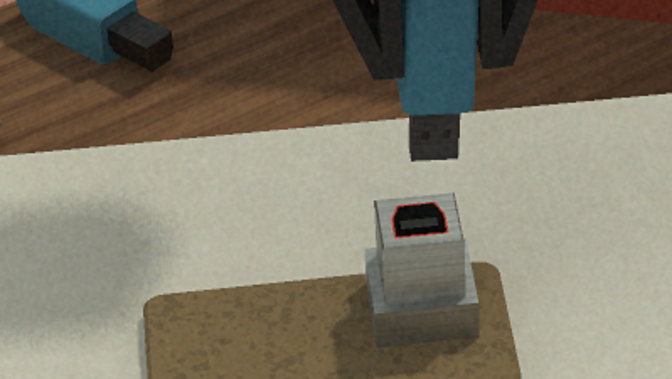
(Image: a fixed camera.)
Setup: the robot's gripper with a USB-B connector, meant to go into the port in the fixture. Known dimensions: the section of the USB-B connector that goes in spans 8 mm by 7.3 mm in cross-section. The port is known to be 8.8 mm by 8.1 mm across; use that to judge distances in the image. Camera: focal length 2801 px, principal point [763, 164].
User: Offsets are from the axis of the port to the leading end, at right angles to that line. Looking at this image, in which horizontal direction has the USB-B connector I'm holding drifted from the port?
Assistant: To the right.
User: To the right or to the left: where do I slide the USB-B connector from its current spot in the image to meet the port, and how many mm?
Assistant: To the left, 2.7 mm
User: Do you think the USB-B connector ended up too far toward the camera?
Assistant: Yes
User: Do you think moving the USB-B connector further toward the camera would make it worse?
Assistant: Yes
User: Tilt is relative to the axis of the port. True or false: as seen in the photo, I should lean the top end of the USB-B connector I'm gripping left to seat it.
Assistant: True
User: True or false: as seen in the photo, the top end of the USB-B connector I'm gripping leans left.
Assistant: False
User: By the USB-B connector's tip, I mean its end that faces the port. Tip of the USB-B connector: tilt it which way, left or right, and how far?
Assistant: 3° to the right
